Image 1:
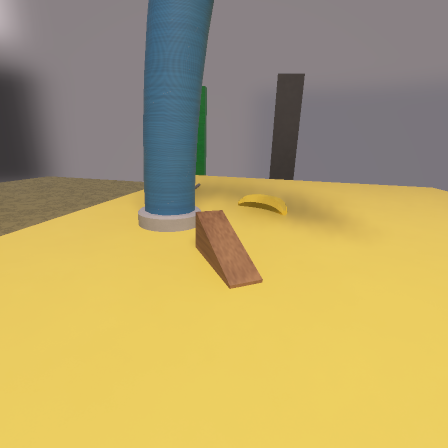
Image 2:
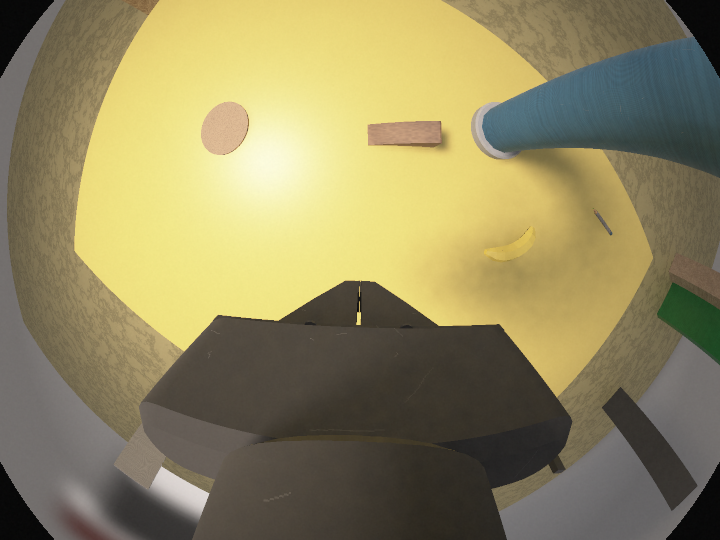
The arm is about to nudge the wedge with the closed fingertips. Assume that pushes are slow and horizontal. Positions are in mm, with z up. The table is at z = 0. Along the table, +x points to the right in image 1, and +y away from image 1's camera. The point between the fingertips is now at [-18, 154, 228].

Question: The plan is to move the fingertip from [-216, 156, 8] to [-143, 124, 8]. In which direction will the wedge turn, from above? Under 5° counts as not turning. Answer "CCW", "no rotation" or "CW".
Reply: CCW
